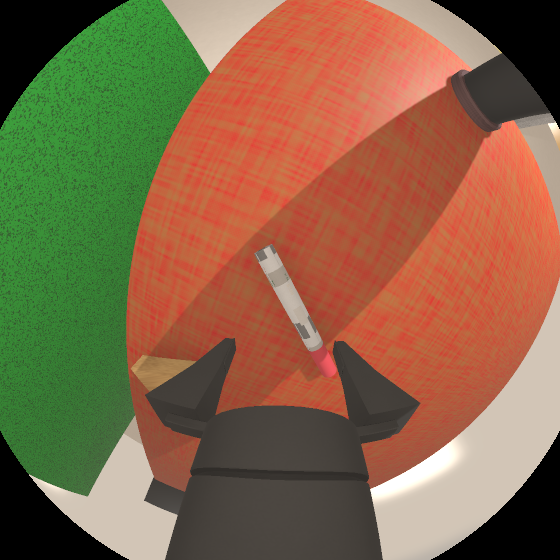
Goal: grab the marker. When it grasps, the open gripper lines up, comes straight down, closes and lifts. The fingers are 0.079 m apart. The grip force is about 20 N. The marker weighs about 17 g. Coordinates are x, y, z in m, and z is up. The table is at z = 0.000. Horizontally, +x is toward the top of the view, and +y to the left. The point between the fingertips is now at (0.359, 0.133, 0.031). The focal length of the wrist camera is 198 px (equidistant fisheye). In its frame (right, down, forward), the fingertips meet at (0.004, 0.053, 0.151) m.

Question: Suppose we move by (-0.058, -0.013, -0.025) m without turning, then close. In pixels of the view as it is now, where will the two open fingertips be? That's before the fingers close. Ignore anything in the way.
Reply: (259, 374) and (333, 374)

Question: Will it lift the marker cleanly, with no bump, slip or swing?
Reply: No.

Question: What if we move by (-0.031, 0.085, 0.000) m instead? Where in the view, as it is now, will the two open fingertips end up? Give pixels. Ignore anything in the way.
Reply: (160, 359) and (233, 371)

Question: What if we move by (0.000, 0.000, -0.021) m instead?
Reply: (240, 330) and (328, 332)

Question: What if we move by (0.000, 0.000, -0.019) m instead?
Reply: (240, 331) and (329, 334)
